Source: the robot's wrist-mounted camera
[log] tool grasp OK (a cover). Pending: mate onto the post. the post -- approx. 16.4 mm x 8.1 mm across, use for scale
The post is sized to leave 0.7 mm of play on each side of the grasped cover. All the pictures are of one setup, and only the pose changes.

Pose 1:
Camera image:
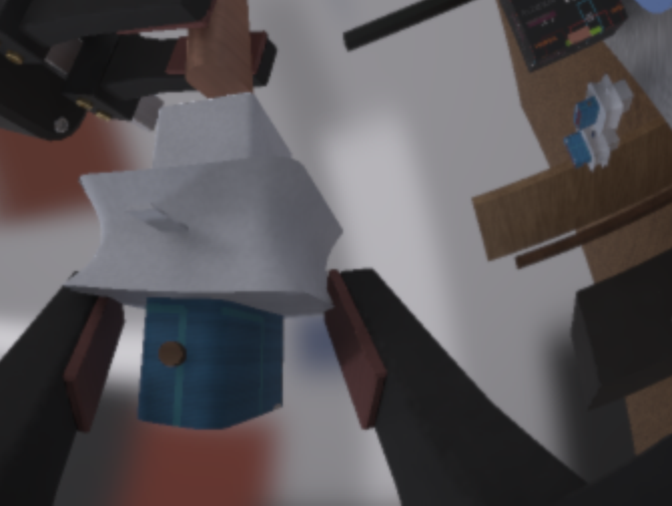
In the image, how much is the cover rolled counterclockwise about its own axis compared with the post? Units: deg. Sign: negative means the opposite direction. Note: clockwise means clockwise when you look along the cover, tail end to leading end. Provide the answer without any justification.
-11.1

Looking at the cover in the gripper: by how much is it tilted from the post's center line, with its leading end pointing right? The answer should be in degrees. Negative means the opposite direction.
2.7

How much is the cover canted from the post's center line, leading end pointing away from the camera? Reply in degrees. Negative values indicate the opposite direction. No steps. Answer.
-0.8

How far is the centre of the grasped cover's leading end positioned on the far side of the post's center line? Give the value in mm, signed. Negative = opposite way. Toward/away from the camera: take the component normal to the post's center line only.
1.3

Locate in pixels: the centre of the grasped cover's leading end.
(230, 133)

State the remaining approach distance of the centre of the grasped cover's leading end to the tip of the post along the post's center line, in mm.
8.7 mm

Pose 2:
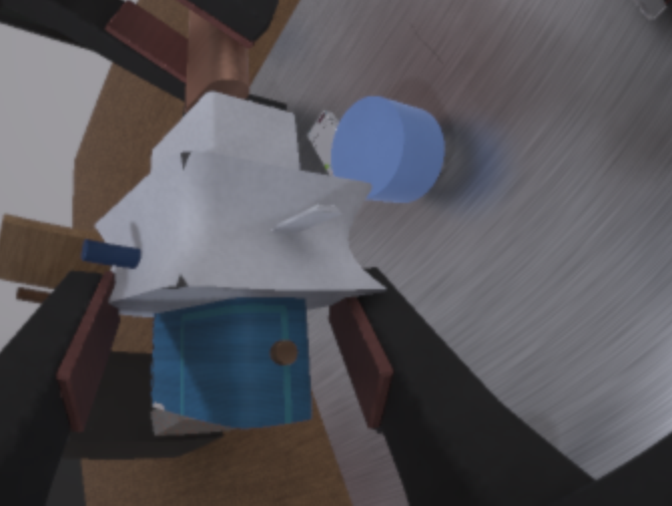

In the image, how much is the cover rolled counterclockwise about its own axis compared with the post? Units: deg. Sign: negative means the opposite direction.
0.0

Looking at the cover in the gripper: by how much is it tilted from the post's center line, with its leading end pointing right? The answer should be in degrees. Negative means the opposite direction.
0.0

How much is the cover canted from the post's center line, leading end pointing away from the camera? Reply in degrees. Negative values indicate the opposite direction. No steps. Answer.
-0.2

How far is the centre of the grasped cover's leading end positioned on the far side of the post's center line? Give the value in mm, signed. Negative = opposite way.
0.3

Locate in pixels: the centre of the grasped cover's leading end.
(218, 134)

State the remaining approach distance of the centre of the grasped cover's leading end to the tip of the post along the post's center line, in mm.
6.4 mm

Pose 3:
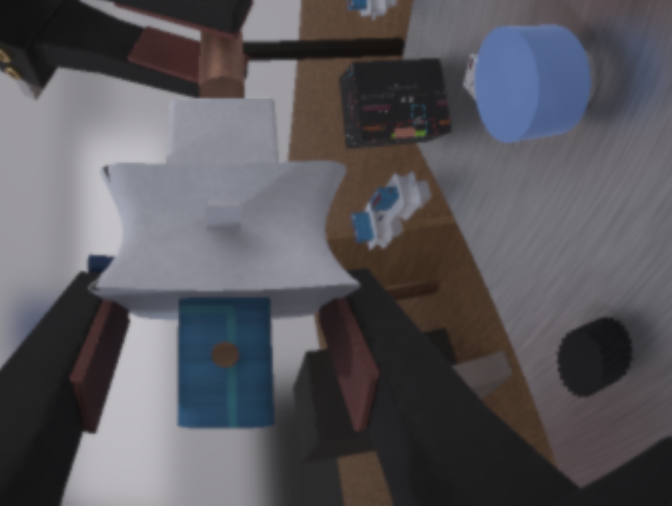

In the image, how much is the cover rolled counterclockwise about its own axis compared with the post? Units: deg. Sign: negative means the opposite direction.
0.0

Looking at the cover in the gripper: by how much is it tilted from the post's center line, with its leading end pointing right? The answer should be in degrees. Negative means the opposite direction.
0.0

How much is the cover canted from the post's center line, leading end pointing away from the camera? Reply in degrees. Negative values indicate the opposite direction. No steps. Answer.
0.0

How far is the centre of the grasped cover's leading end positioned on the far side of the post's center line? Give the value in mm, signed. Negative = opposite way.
0.0

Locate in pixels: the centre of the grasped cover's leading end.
(222, 134)

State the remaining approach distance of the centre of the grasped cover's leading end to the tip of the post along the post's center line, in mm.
6.8 mm

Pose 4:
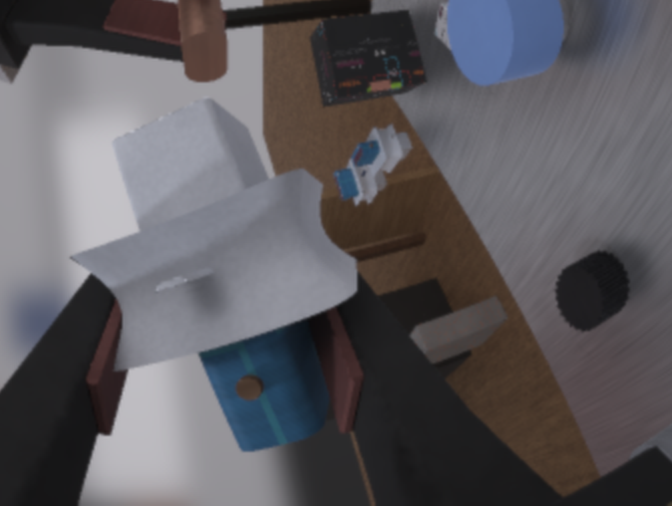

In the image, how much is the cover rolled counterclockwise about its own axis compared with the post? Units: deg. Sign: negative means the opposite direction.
19.0

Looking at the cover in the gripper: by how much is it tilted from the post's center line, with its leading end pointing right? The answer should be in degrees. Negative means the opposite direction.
-13.6

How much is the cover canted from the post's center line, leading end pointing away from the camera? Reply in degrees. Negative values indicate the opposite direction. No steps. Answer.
-7.7

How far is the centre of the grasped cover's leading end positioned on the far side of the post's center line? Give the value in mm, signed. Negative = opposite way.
-0.2

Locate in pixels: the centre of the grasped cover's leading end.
(186, 133)

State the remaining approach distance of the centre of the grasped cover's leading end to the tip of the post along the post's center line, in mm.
14.3 mm

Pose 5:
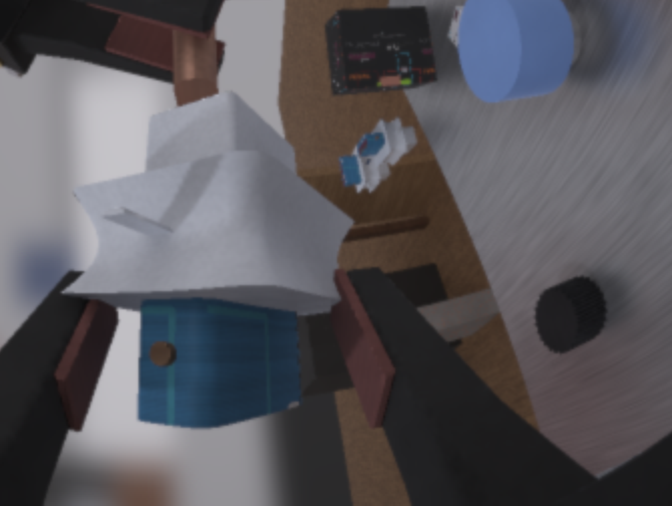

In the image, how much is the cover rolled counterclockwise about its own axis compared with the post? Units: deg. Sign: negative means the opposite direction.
30.2

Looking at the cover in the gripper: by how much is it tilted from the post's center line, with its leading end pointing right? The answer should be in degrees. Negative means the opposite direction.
2.1

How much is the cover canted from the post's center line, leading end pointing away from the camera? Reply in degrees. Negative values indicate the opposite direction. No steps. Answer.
8.0

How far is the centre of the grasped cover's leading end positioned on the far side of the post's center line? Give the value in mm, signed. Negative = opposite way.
-2.1

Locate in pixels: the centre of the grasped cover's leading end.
(226, 134)

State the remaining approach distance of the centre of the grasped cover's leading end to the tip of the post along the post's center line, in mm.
8.2 mm

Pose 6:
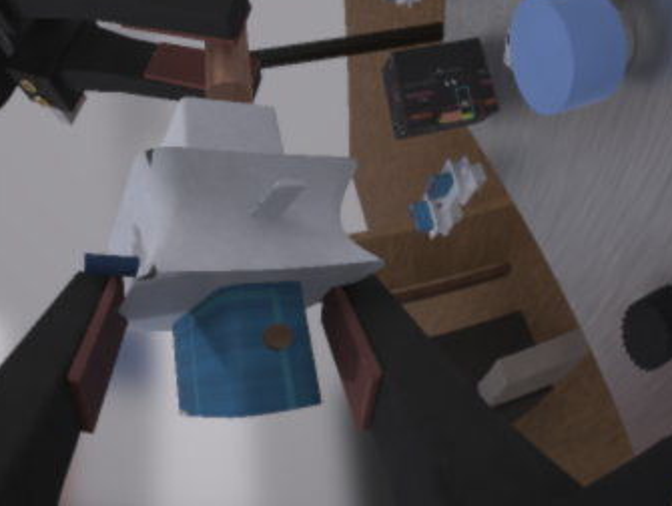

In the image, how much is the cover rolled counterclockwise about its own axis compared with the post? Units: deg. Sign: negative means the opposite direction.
-27.3

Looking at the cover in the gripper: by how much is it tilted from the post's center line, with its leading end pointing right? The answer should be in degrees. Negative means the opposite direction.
-4.1

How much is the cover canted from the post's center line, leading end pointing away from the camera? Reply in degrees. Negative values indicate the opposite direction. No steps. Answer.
3.5

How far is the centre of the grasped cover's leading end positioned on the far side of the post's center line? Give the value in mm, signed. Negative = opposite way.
0.2

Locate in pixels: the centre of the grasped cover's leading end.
(209, 140)

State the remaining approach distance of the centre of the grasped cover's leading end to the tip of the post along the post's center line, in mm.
7.0 mm

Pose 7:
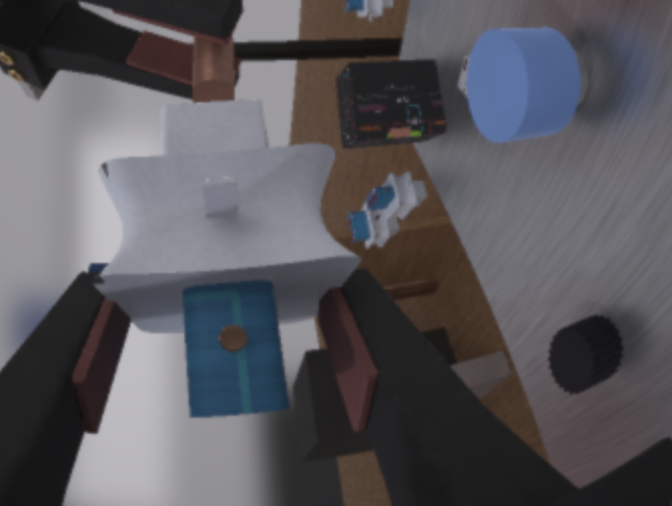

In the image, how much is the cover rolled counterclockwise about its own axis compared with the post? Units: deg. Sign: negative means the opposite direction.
0.3

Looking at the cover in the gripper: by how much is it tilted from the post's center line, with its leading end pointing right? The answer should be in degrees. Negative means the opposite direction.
-4.0

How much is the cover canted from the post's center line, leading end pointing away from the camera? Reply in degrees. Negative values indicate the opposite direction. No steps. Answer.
6.1

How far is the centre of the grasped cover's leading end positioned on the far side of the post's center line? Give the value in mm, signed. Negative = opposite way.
-1.7

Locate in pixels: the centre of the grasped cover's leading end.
(213, 141)

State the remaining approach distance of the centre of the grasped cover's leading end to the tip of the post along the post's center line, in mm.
9.4 mm

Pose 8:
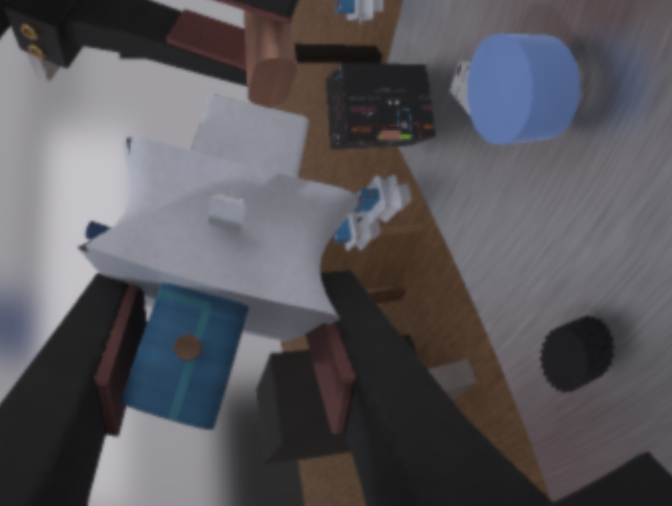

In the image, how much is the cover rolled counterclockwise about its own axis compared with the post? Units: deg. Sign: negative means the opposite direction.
1.6

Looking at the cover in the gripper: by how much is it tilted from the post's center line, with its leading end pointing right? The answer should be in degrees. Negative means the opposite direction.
15.4

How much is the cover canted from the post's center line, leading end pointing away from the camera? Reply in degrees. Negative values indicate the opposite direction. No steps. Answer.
4.0

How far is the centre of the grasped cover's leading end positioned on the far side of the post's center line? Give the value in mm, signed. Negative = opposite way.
1.4

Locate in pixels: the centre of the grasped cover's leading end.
(251, 141)

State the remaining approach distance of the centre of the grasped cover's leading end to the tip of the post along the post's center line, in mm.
11.2 mm
